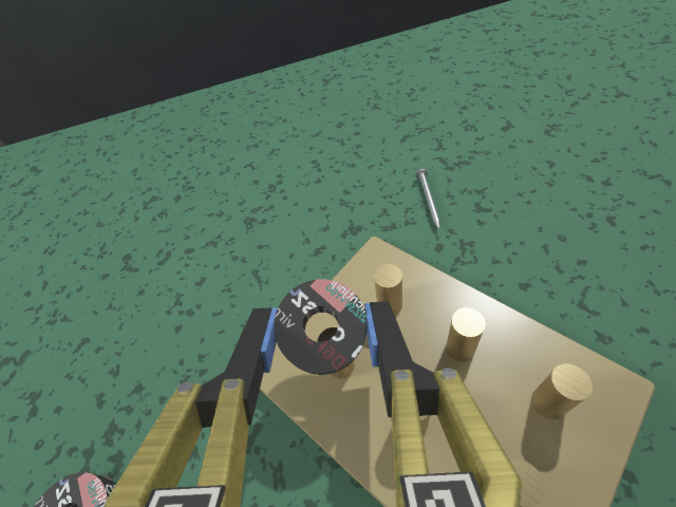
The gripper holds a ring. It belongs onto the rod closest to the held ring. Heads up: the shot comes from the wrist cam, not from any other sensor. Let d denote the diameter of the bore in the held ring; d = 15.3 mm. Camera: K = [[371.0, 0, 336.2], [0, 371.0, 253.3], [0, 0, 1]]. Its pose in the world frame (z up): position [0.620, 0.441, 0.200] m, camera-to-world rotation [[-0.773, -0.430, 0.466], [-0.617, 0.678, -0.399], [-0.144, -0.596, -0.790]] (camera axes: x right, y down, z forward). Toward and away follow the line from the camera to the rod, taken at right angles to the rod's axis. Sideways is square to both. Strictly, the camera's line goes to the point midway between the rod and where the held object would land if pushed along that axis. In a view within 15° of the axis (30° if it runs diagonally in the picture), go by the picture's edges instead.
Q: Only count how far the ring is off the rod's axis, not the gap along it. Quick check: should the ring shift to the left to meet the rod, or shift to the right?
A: It should shift to the right.
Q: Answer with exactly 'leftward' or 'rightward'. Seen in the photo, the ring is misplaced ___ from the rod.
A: leftward
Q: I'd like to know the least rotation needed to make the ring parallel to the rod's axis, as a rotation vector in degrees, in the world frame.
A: [7, 15, 0]
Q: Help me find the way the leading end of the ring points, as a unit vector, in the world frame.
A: [0.25, -0.13, -0.96]
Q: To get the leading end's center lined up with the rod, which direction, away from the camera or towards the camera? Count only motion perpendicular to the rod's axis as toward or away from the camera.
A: Towards
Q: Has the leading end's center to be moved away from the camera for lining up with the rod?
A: No
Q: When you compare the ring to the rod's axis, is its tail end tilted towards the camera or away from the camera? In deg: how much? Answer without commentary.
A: 16° towards
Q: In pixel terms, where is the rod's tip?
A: [332, 341]
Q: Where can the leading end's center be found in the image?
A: [322, 329]
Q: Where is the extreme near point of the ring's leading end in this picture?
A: [338, 371]
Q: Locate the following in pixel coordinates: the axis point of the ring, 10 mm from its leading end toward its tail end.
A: [320, 324]
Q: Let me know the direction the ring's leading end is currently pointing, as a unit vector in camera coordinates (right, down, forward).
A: [0.02, 0.38, 0.93]
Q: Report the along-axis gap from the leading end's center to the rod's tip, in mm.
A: 7
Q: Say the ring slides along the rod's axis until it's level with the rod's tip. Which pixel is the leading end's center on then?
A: [324, 335]
